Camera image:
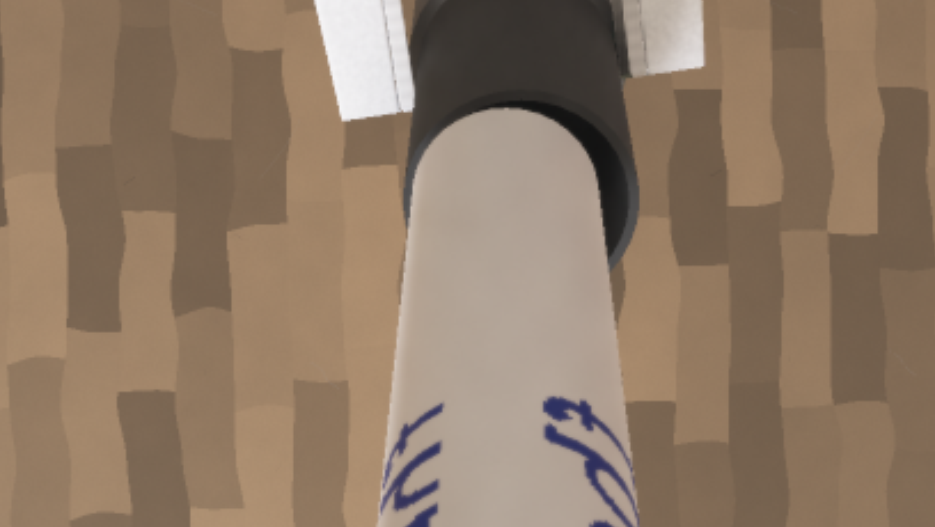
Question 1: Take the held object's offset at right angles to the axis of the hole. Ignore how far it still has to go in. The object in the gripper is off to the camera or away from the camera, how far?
To the camera, 2.9 mm.
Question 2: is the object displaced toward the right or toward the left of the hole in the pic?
toward the left
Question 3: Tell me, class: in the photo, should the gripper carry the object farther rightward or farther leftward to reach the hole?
It should carry it farther rightward.
